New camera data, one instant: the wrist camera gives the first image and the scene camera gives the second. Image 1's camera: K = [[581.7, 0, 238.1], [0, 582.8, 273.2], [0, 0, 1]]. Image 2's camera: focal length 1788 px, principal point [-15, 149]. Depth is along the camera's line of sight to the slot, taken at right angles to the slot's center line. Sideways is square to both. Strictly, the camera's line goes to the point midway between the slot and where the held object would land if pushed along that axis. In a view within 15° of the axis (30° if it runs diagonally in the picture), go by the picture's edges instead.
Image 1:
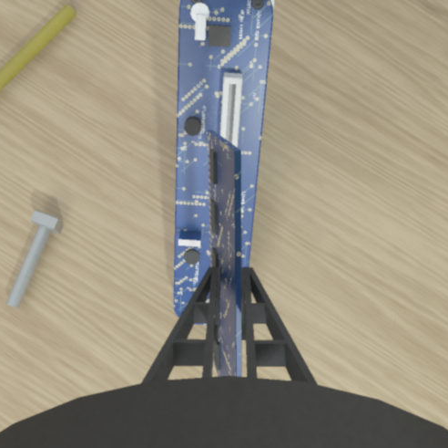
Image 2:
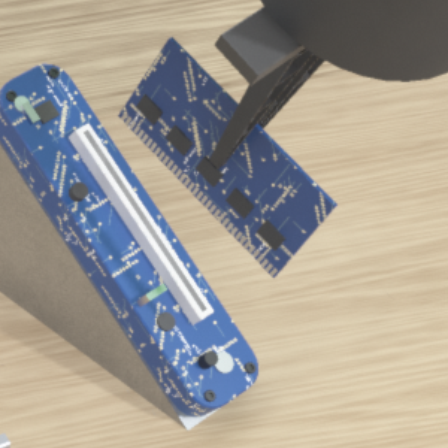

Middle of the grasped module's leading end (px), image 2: [195, 195]
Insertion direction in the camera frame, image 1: [-0.01, -0.52, 0.85]
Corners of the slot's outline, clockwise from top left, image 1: [228, 86], [236, 86], [222, 274], [216, 273]
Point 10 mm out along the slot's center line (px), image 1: [225, 199]
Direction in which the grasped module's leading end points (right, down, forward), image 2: [-0.34, 0.59, 0.73]
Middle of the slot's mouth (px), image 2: [144, 220]
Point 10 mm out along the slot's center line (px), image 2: [156, 210]
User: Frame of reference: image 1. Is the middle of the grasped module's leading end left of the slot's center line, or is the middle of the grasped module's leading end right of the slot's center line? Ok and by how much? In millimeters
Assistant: 3.3 mm left
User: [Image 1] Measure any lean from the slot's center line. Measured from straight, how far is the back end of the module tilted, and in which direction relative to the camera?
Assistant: 12°, toward the camera
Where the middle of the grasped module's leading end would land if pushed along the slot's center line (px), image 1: [216, 198]
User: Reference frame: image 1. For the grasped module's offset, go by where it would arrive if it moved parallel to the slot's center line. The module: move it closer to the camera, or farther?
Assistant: Closer
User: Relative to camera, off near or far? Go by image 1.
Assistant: Far
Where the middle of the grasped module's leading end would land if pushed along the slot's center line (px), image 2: [144, 234]
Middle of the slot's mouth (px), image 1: [225, 188]
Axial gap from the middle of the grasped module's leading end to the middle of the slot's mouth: 40.2 mm
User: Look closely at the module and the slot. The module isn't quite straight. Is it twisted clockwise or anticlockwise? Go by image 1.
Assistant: anticlockwise
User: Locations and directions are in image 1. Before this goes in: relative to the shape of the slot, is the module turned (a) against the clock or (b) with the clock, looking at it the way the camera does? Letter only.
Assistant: a
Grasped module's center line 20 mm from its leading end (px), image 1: [223, 274]
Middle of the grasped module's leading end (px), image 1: [212, 252]
